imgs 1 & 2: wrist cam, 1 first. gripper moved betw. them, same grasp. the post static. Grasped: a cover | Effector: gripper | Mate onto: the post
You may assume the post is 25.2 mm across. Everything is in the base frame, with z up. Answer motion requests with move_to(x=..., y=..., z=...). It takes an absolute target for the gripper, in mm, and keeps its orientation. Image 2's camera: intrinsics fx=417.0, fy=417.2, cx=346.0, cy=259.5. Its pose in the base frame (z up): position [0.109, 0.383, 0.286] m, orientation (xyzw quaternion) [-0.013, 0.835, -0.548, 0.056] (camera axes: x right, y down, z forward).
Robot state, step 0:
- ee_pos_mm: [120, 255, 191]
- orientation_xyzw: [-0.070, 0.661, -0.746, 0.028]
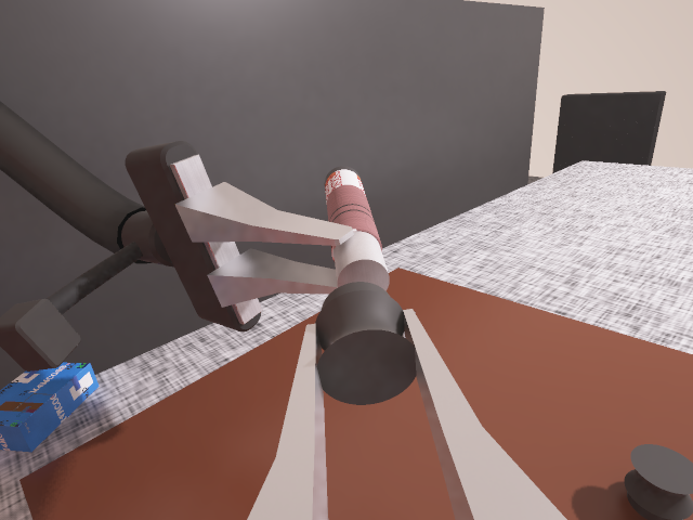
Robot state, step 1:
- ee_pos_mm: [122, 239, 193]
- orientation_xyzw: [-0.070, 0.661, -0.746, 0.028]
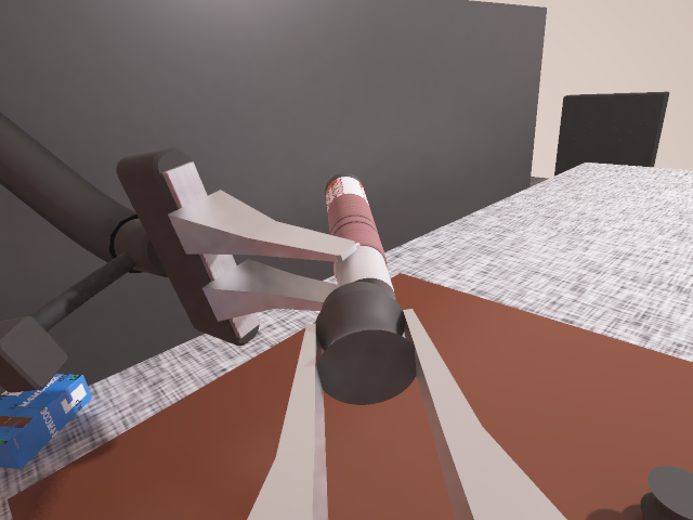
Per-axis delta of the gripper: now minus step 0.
[2, -16, 2]
